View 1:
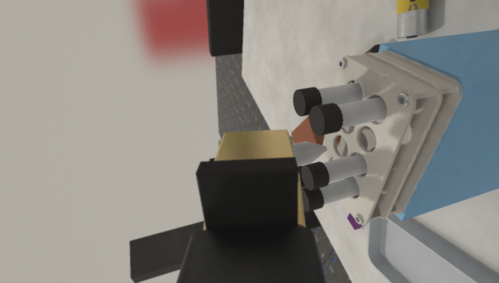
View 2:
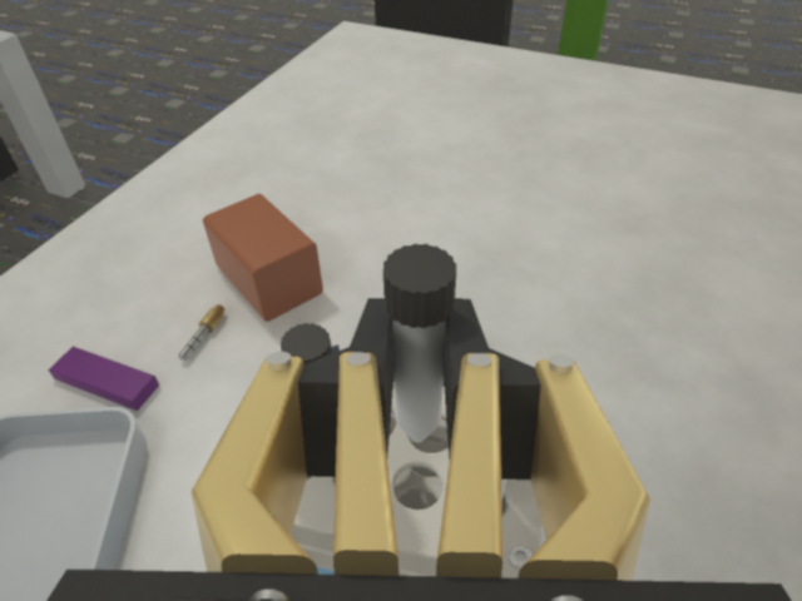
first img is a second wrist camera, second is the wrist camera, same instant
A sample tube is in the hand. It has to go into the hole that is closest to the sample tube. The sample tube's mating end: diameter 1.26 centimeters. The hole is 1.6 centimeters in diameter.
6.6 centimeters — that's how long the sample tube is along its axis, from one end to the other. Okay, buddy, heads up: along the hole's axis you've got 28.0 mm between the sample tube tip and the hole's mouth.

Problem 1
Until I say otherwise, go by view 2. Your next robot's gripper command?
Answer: It's lined up and straight, so push it straight in.
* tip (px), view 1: (325, 148)
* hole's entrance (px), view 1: (365, 139)
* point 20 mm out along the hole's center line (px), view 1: (337, 145)
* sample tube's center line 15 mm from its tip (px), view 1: (301, 153)
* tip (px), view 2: (418, 438)
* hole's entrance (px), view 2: (417, 485)
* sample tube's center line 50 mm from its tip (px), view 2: (419, 319)
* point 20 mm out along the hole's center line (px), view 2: (418, 452)
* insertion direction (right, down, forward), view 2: [0.02, 0.71, 0.71]
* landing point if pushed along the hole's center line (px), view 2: (417, 485)
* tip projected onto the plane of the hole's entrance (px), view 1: (365, 139)
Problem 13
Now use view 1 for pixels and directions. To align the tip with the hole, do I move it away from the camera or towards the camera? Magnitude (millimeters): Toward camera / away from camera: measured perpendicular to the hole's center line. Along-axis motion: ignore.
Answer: 0 mm
